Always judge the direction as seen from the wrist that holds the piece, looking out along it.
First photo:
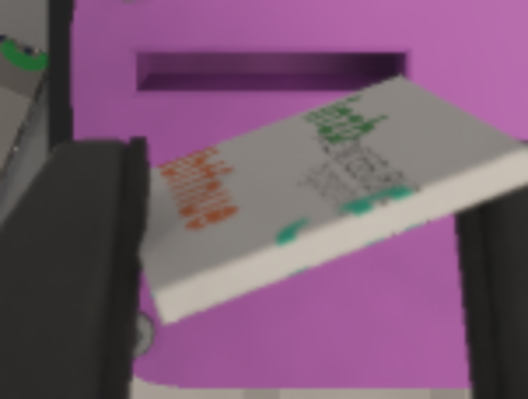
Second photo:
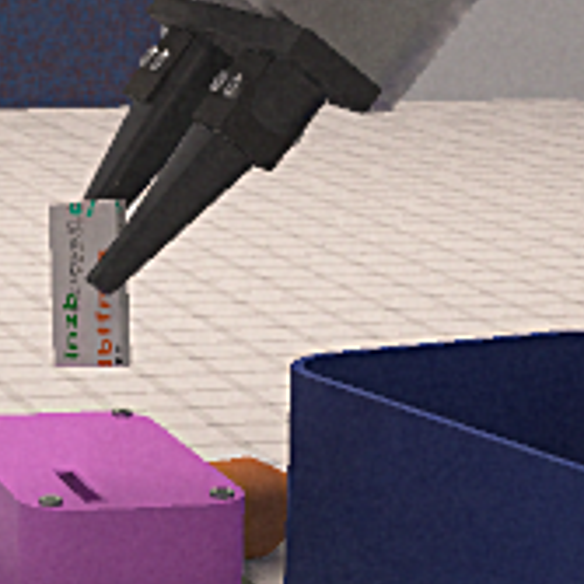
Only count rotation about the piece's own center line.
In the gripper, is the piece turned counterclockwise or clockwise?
Counterclockwise

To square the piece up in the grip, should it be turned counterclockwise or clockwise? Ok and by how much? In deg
Clockwise, 19°
